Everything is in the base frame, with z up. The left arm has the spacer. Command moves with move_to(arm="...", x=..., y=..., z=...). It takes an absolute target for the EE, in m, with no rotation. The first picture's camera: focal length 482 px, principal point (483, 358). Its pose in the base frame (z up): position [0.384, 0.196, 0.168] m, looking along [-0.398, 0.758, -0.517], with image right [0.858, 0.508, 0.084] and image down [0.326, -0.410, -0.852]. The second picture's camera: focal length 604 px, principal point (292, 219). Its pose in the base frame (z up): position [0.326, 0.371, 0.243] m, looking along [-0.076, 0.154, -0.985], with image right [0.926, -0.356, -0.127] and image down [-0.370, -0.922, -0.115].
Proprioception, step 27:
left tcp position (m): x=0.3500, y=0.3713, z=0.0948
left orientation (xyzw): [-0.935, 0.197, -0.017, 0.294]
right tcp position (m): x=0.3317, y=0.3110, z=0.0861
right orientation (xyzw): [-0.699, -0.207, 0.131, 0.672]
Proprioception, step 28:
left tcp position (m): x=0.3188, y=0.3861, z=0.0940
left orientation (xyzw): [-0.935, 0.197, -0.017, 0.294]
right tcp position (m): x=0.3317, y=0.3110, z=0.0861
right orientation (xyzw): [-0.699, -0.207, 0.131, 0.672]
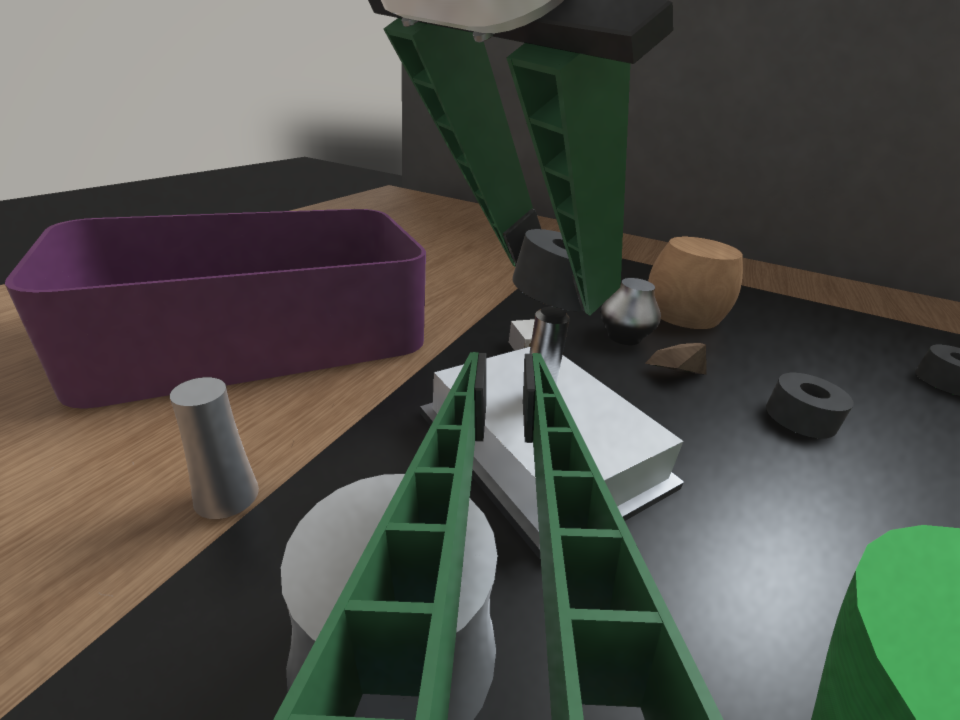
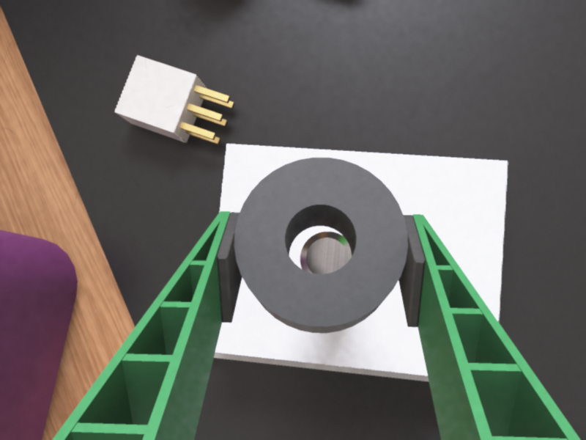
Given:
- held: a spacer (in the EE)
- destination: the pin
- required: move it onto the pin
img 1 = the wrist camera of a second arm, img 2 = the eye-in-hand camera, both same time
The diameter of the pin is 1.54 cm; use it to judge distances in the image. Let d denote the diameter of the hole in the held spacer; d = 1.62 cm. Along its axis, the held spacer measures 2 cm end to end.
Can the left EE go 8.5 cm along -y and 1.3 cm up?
move_to(arm="left", x=0.3188, y=0.3011, z=0.1070)
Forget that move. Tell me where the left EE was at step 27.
x=0.3500, y=0.3713, z=0.0948
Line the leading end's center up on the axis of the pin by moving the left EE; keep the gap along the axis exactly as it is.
move_to(arm="left", x=0.3197, y=0.3857, z=0.0940)
